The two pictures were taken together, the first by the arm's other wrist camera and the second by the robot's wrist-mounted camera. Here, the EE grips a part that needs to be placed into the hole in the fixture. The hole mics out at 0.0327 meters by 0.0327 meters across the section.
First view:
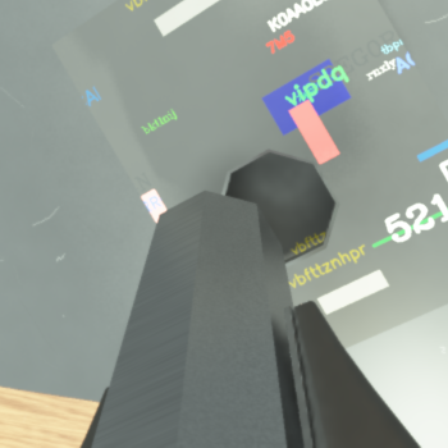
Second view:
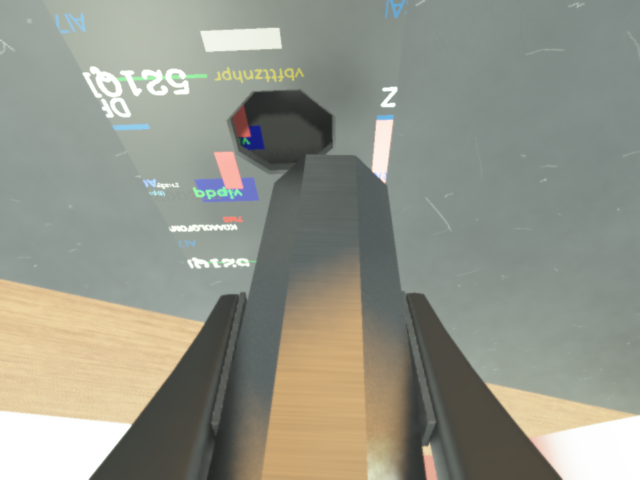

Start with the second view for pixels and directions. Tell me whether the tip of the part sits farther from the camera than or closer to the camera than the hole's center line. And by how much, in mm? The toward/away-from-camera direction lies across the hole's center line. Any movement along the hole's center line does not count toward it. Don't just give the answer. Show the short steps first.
The second view: tip at [330, 201], hole at [283, 136]
The first view: tip at [214, 250], hole at [276, 209]
Let g be the gap along the axis, d the offset away from the second view's camera, and s the offset to the right in the second view
s ≈ 15.2 mm
In the second view it looks 17.5 mm out along the axis: 0.65 g + 0.76 d - 0.06 s = 17.5
In the first view it looks 14.1 mm out along the axis: 0.27 g - 0.77 d + 0.57 s = 14.1
Solving: g = 25.9 mm, d = 2.0 mm
Answer: farther, 2.0 mm

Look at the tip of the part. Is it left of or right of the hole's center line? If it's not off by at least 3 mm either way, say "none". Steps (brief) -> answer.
Tip at [330, 201], hole at [283, 136]
Gap along the axis ≈ 26.0 mm
Pushed straight in, it lands at [328, 142]
Its miss has a component of 45.6 px right
Scale that way ≈ 3.0 px/mm
Offset = 45.6 / 3.0 = 15.2 mm
Answer: right

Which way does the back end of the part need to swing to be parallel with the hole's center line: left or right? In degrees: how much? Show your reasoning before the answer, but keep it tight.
Tip at [330, 201]
50 mm back along its center line: [323, 344]
If it were straight, that would be at [334, 367]
The difference has a component of 13.5 px left
At about 4.57 px/mm, that's 13.5 / 4.57 = 3.0 mm
Its back end leans asin(3.0 / 50) = 3° that way, so its tip points right
Answer: right, 3°

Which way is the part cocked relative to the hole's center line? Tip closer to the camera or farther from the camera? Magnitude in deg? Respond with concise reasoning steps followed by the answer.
If it were straight, the part would be seen about 49° from end-on
It's seen about 37° from end-on
Its back end leans 49 - 37 = 12° closer to the camera, so its tip points farther from the camera
Answer: farther, 12°
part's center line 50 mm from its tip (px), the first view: [206, 397]
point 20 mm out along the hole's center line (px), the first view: [272, 229]
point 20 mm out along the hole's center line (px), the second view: [280, 180]
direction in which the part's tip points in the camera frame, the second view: [0.05, -0.67, 0.74]
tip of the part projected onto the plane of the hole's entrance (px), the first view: [228, 222]

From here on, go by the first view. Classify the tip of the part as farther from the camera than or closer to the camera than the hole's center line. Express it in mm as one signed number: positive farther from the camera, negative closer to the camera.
9.2

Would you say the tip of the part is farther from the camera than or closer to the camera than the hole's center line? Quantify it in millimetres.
farther, 9.2 mm

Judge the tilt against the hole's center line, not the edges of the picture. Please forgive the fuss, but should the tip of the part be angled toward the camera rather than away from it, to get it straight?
No

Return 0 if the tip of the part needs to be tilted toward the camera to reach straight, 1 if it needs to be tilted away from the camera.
1
